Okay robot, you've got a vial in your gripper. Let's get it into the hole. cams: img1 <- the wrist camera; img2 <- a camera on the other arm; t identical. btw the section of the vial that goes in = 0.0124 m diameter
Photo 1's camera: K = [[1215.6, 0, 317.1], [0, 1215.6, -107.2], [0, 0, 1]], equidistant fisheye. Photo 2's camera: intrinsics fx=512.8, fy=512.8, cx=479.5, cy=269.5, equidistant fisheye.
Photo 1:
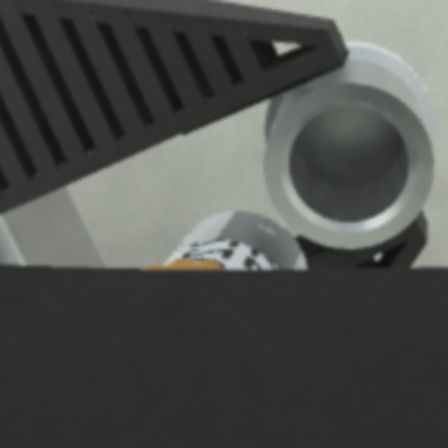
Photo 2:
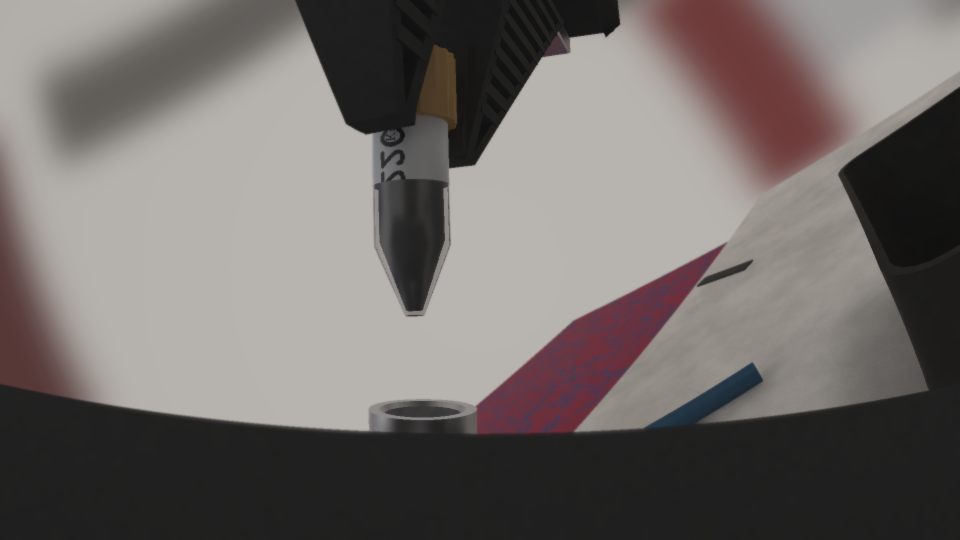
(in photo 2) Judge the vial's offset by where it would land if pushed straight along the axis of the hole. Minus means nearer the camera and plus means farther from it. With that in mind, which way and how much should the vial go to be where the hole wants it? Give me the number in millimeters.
+9.6 mm
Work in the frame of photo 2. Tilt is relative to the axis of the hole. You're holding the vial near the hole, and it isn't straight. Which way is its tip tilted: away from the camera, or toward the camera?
away
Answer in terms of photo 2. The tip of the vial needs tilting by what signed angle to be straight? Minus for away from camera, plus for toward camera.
+3.9°
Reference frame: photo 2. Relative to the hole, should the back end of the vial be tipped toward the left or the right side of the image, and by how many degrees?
Toward the right side, 2.4 degrees
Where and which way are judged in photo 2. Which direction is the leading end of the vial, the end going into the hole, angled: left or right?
right
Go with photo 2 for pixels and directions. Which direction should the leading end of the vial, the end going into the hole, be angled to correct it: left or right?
left
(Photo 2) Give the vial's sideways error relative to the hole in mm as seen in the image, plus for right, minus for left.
-1.3 mm
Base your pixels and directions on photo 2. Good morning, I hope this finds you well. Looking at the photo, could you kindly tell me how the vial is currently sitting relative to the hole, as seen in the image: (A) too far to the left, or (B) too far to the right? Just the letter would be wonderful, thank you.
A
